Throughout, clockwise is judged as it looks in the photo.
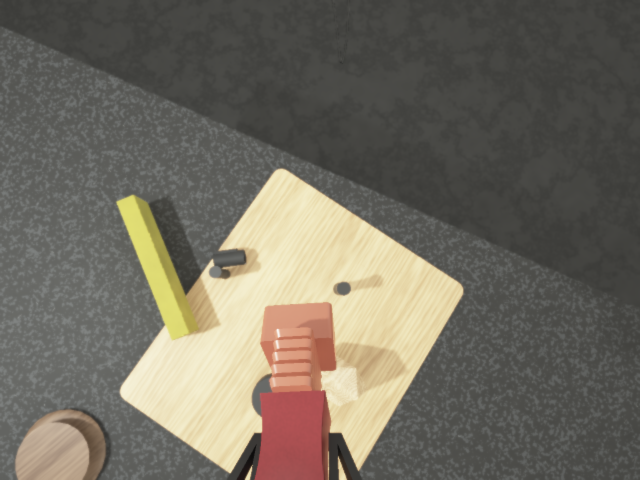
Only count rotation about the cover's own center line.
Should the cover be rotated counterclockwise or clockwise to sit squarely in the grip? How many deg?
clockwise, 5 deg
